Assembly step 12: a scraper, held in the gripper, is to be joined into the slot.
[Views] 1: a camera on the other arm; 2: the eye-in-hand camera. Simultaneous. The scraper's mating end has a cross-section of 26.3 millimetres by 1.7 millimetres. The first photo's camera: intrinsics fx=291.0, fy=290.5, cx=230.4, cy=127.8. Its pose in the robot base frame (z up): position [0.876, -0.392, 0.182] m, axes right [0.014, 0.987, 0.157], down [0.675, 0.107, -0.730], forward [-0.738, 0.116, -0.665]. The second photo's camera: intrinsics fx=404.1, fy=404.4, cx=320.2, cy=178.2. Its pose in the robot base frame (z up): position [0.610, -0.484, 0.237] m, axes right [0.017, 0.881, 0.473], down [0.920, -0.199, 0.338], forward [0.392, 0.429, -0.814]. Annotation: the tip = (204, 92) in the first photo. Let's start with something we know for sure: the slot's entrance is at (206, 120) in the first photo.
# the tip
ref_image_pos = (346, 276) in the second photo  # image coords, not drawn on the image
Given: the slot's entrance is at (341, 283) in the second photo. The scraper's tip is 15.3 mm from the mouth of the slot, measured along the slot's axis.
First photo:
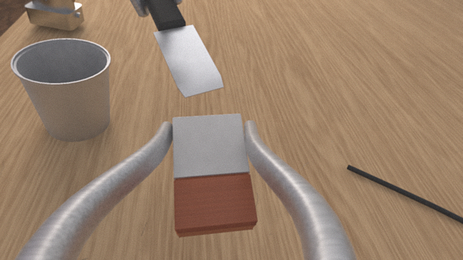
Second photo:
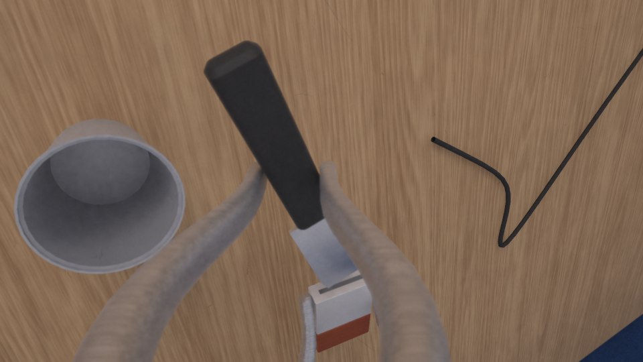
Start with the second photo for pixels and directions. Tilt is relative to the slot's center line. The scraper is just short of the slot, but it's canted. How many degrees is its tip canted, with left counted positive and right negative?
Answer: -15.7°

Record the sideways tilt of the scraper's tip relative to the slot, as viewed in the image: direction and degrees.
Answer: Right, 15.7°

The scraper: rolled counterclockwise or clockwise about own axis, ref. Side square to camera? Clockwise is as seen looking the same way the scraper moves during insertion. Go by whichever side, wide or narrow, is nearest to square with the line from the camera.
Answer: counterclockwise

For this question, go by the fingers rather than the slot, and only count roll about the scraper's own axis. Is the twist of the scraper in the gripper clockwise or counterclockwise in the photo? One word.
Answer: counterclockwise

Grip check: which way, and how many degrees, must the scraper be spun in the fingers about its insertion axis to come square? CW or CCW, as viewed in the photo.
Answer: CW 25.8°

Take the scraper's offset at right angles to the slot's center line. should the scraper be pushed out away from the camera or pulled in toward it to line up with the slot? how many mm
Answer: pushed out away from the camera, 5.2 mm

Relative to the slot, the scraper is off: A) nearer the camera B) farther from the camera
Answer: A

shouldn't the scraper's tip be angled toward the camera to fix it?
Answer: yes

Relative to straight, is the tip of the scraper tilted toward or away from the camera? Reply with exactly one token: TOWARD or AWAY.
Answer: AWAY

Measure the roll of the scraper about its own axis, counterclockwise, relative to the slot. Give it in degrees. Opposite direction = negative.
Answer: 2.8

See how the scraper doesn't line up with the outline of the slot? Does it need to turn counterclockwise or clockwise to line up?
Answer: clockwise

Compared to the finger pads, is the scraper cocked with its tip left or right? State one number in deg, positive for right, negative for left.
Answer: 16.3
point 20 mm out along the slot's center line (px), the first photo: (204, 92)
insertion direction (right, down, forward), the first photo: [0.12, 0.86, -0.50]
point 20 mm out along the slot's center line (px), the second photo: (342, 262)
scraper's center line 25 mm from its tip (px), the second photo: (333, 251)
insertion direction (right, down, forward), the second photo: [0.02, 0.75, 0.66]
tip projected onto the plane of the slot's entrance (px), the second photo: (345, 292)
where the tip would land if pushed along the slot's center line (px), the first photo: (206, 115)
